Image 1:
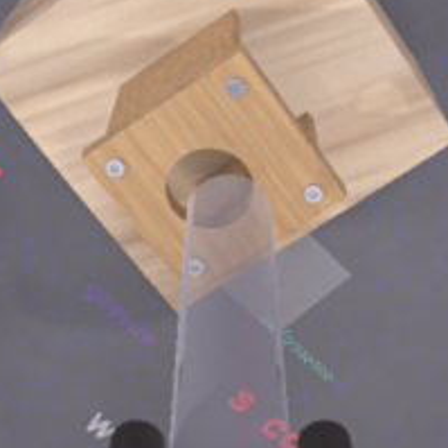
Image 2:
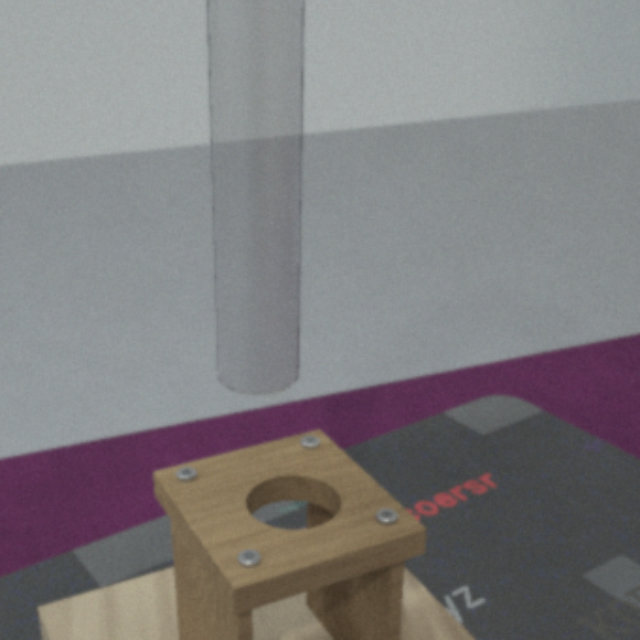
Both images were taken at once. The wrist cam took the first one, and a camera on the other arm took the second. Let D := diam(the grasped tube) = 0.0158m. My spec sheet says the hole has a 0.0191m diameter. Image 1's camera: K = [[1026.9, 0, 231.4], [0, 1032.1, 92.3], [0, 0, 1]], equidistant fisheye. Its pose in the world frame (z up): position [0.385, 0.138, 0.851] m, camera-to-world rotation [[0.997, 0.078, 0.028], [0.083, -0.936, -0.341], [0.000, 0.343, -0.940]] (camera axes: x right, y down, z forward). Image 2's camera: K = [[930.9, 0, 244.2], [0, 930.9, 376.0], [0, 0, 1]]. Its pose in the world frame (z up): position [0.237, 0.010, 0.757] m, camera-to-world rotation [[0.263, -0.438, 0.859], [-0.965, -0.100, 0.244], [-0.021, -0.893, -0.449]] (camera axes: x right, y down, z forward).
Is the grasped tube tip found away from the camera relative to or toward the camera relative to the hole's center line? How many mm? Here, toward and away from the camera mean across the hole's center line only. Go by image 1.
Toward, 8 mm
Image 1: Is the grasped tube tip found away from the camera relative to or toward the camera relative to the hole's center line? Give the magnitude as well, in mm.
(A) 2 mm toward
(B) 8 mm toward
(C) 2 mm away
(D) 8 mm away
B
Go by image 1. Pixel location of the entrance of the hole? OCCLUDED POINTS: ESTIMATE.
(209, 189)
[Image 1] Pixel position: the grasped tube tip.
(228, 209)
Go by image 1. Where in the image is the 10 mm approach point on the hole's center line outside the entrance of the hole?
(208, 210)
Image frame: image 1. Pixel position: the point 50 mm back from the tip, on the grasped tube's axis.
(229, 364)
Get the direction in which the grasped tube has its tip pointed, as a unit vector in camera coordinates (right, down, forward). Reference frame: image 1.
[0.00, -0.35, 0.94]
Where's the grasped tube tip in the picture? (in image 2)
(257, 377)
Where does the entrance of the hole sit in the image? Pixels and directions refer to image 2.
(293, 501)
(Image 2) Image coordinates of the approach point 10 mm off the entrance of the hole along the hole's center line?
(293, 458)
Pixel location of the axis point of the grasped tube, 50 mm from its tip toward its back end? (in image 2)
(256, 113)
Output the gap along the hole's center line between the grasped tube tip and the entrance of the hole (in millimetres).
25 mm
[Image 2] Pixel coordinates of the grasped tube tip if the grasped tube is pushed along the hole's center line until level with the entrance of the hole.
(259, 486)
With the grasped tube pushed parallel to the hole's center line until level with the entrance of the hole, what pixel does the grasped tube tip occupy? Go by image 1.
(229, 156)
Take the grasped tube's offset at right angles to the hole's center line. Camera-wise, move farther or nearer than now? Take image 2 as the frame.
Nearer
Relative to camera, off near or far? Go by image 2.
Far
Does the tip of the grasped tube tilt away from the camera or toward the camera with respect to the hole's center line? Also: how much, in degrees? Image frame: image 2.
0°
